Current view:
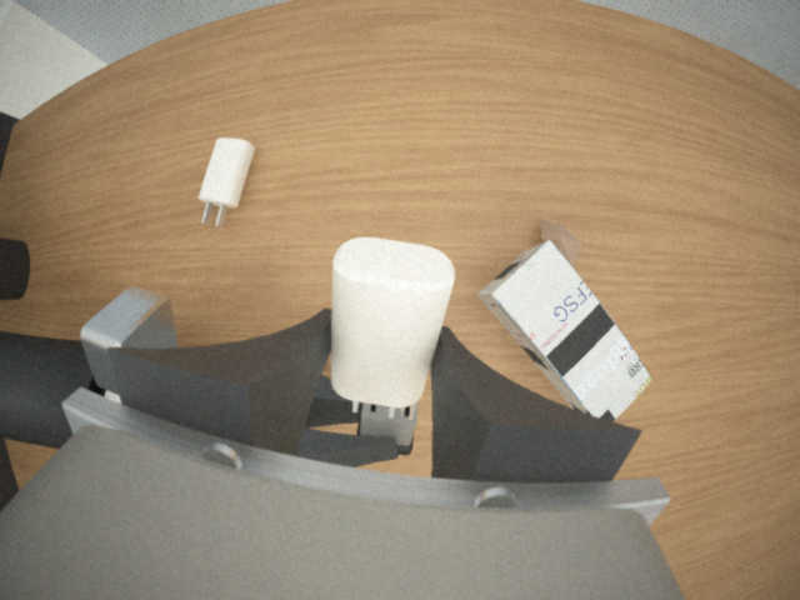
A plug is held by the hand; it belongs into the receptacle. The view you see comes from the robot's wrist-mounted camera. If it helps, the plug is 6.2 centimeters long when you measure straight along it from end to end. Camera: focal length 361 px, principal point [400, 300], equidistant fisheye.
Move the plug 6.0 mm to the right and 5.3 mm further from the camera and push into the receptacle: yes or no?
Yes. It's already straight, so go ahead.
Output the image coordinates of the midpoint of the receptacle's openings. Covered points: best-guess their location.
[390, 407]
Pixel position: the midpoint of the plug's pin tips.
[373, 408]
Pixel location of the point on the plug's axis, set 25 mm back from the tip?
[380, 361]
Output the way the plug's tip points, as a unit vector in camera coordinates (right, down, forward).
[-0.13, 0.79, 0.60]
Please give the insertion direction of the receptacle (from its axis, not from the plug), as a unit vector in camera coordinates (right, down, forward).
[-0.13, 0.79, 0.60]
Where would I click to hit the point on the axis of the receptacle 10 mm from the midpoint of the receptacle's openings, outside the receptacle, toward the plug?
[393, 391]
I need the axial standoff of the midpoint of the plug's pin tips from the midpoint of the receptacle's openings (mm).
4.8
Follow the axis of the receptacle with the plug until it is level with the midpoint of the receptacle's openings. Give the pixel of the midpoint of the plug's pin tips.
[372, 415]
